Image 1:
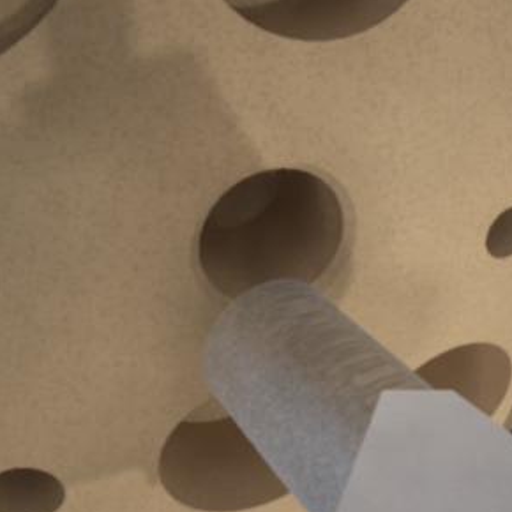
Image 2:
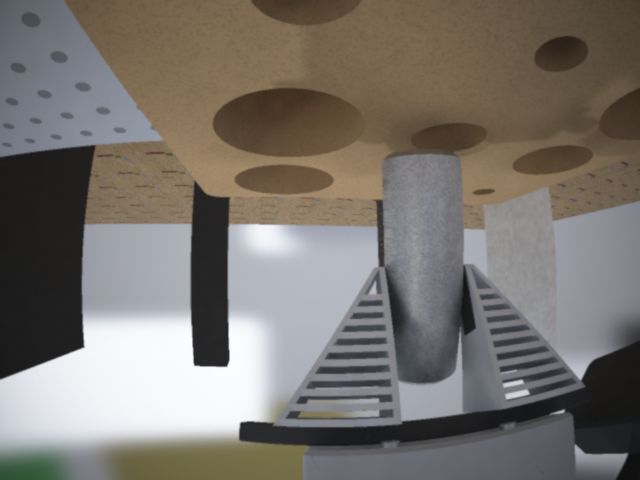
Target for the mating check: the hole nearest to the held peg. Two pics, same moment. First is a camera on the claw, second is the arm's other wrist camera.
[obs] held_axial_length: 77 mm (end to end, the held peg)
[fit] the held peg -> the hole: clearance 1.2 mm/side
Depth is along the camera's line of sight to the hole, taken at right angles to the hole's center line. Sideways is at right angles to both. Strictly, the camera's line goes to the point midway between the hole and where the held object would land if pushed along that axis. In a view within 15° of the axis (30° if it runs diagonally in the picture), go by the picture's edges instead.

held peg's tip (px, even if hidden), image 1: [261, 338]
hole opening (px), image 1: [277, 244]
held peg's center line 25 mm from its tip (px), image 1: [338, 417]
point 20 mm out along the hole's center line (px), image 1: [318, 302]
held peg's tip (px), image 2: [420, 155]
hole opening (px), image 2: [449, 142]
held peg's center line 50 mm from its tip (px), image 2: [423, 301]
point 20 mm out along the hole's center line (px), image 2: [456, 194]
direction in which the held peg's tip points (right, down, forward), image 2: [-0.04, -1.00, -0.08]
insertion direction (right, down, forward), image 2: [-0.01, -0.99, 0.12]
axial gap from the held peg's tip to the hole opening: 8.4 mm
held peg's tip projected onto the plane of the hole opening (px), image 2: [418, 133]
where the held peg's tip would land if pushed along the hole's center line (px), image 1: [248, 313]
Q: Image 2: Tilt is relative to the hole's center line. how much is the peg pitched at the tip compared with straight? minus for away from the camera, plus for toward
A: +11°
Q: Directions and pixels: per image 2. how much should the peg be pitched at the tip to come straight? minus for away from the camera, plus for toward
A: -11°
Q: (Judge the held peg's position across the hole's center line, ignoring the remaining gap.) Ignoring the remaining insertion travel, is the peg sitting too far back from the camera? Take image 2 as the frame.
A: No.
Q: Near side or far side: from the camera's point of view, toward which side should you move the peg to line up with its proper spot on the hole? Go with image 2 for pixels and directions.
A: Far side
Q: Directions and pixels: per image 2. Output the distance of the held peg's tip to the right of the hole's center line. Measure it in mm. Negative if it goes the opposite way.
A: -11.1
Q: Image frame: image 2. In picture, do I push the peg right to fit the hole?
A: Yes
